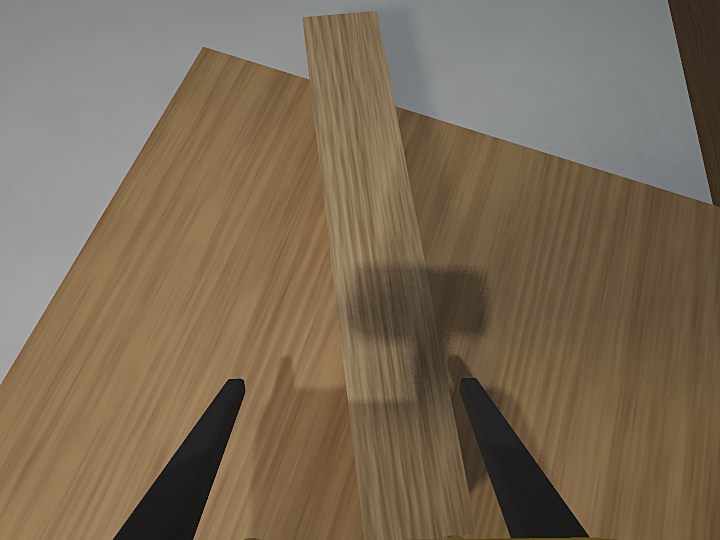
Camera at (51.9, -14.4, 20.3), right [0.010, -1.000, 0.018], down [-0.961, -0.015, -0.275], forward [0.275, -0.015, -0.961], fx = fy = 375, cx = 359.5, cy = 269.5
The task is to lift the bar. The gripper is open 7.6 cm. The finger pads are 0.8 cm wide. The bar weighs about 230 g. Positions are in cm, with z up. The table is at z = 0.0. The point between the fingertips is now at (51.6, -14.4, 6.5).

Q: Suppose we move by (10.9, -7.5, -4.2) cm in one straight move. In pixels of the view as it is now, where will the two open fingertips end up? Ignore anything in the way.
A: (425, 175) and (564, 176)

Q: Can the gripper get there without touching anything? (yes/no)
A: no

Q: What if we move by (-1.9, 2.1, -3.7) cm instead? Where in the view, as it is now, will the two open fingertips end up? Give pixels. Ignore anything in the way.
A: (214, 429) and (390, 428)

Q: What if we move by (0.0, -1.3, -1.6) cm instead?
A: (288, 385) and (480, 384)

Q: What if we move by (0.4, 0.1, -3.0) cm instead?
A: (262, 374) and (437, 373)

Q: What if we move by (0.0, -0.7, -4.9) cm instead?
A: (287, 383) and (445, 382)

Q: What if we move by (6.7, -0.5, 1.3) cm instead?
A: (267, 195) and (472, 196)

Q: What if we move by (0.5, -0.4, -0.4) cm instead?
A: (260, 372) and (467, 371)

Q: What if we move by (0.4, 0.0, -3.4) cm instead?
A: (267, 374) and (438, 373)

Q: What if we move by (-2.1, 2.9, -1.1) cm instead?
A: (169, 444) and (377, 442)
